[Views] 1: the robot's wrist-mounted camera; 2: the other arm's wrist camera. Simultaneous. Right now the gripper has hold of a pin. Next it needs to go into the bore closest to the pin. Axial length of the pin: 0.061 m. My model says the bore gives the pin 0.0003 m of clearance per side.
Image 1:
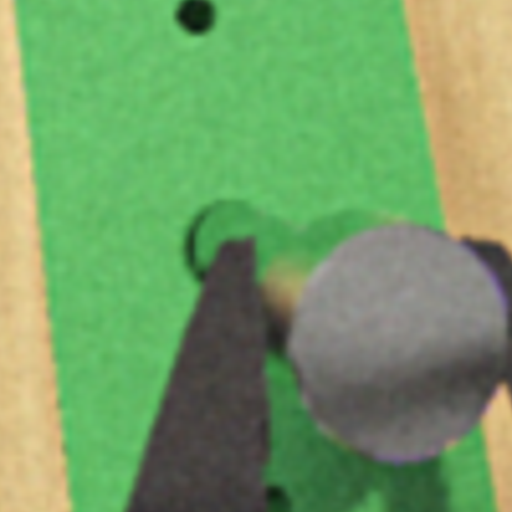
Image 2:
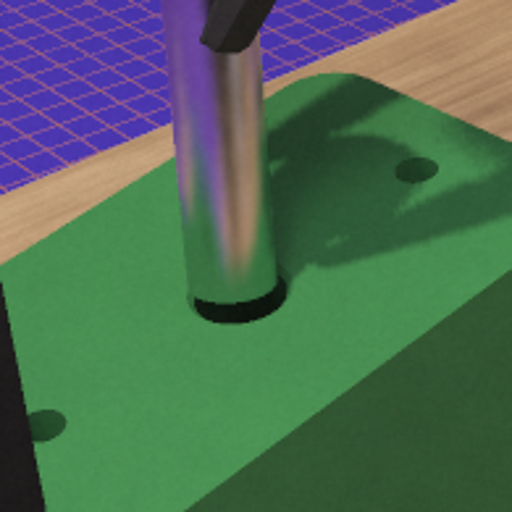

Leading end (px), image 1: (236, 245)
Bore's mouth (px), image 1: (230, 250)
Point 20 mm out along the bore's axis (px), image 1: (251, 246)
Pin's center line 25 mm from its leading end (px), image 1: (287, 275)
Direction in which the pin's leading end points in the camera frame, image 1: [-0.22, 0.06, 0.97]
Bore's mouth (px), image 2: (239, 290)
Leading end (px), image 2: (232, 282)
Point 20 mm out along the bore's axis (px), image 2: (217, 169)
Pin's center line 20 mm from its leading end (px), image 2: (221, 145)
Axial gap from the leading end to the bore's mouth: 1.4 mm
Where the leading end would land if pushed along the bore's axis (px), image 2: (233, 290)
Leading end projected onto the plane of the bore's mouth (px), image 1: (234, 245)
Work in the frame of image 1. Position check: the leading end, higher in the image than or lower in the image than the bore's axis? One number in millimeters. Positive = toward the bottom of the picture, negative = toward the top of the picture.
-0.6
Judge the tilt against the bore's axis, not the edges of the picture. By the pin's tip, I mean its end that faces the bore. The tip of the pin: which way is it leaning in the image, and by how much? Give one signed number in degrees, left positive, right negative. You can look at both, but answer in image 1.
6.8°
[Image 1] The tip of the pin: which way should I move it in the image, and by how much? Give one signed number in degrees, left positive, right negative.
-6.8°
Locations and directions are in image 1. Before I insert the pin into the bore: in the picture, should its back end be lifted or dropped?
Lifted
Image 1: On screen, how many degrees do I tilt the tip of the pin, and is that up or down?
9.6°, down
